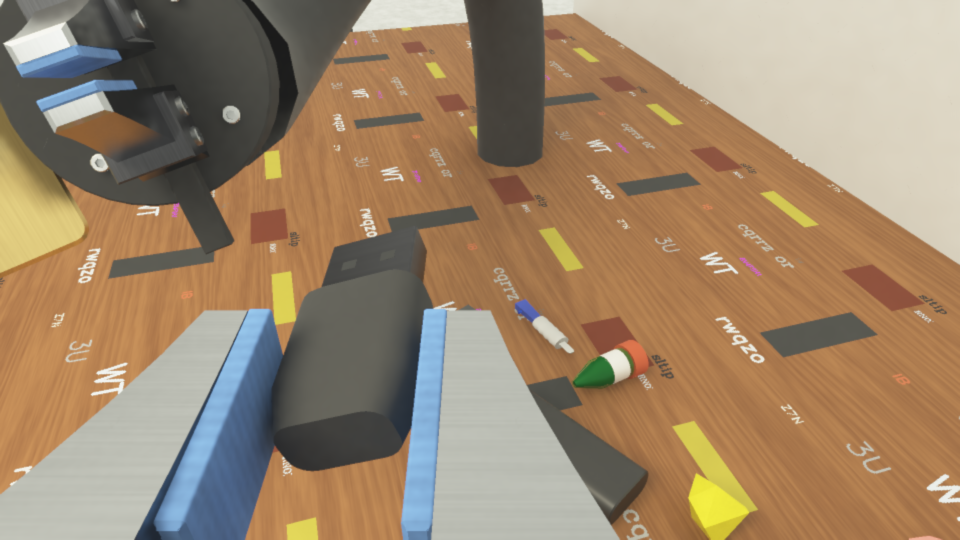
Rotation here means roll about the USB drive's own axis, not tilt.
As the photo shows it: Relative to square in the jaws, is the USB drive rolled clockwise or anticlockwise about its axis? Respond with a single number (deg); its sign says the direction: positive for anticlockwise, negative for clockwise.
16.9
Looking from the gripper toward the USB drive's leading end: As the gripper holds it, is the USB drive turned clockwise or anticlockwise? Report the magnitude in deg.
Anticlockwise, 16.9°
